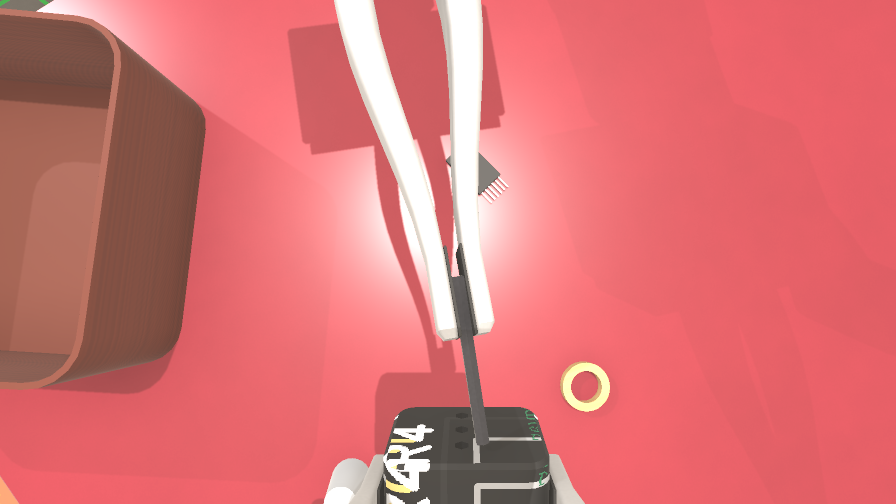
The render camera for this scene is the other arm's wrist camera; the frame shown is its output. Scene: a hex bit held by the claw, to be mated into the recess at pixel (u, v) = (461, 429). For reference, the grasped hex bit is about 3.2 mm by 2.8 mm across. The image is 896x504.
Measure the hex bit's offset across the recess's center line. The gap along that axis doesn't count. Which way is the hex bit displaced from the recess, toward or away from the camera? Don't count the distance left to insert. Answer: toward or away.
toward
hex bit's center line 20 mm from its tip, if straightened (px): (482, 355)
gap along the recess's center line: 2 mm
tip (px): (482, 443)
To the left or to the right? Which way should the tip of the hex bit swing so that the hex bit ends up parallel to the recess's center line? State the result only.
left
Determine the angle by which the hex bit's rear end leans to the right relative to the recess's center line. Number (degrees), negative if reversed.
-8.5
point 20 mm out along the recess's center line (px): (461, 349)
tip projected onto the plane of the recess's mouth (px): (482, 452)
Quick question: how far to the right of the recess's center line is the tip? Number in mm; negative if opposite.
+5
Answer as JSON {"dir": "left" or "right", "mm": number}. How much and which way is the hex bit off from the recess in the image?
{"dir": "right", "mm": 5}
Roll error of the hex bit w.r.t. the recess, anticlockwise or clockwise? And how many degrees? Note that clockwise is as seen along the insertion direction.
Unclear from this view: probably between 1.0° anticlockwise and 33.0° anticlockwise. A closer look or another angle would help.
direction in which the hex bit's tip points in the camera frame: [0.15, 0.99, -0.02]
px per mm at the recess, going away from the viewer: 2.0
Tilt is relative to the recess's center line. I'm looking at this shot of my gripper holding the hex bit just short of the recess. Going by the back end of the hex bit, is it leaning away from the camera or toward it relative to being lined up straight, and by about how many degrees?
Away from the camera, 8.2°
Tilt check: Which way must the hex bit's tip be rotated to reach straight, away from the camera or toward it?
The tip must be rotated 8.2° away from the camera.
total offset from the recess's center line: 11 mm
